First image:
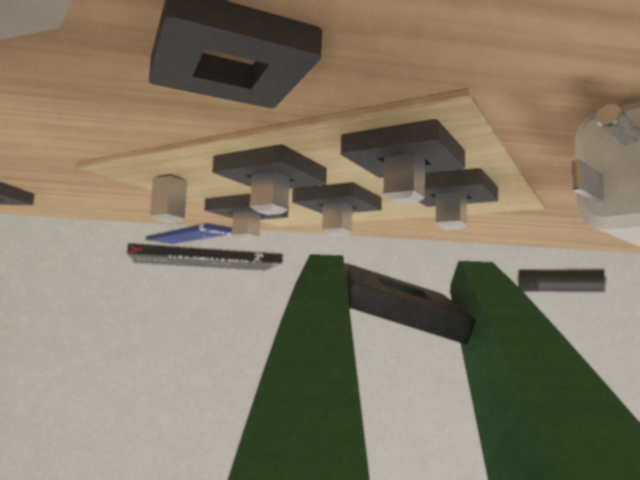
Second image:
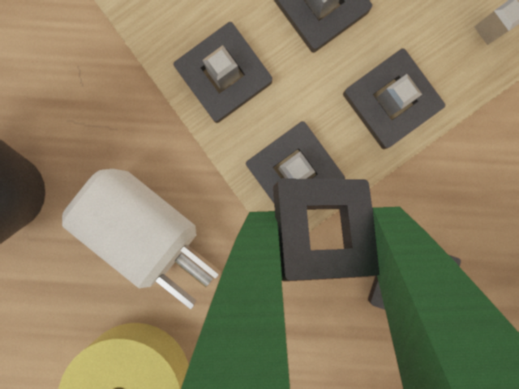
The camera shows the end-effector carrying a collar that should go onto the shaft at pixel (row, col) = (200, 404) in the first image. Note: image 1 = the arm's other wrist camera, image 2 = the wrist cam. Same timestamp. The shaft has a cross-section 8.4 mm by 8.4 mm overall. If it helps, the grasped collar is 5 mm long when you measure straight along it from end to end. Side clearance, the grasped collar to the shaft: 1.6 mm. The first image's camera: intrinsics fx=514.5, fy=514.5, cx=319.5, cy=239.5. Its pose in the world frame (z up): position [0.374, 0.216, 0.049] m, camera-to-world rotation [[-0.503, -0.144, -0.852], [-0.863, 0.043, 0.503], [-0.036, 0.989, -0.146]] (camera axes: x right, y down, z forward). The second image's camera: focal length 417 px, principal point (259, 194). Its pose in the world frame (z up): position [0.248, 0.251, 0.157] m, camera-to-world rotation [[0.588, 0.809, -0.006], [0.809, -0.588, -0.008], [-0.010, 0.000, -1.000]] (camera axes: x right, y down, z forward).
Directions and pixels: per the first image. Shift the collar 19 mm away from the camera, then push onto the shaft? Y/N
No. Tilt the collar's rear end 18° right and 11° toward the camera, pivoting on its leading end. Twist it 34° counterclockwise, as seen from its rear end. Then make that move, and push it straight on.
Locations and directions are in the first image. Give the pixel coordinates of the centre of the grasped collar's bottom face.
(404, 288)
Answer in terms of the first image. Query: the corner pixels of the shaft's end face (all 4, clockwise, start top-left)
(389, 199), (410, 197), (417, 202), (398, 203)
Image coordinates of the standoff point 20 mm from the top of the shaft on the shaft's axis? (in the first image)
(403, 275)
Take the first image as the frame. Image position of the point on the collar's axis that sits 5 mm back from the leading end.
(396, 309)
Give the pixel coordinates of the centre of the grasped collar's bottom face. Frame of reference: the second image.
(321, 230)
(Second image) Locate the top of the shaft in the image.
(297, 168)
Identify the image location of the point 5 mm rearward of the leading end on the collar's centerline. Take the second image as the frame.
(329, 227)
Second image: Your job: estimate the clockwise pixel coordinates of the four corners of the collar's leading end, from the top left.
(272, 184), (359, 184), (371, 276), (279, 282)
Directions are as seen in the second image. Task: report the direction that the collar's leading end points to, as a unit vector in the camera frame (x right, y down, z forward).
[-0.24, 0.26, 0.94]
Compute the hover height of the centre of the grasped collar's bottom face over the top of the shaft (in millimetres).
24 mm
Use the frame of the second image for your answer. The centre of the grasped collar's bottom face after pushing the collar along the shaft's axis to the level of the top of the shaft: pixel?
(311, 224)
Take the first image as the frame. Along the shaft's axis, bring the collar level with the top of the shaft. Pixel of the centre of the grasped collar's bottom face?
(405, 182)
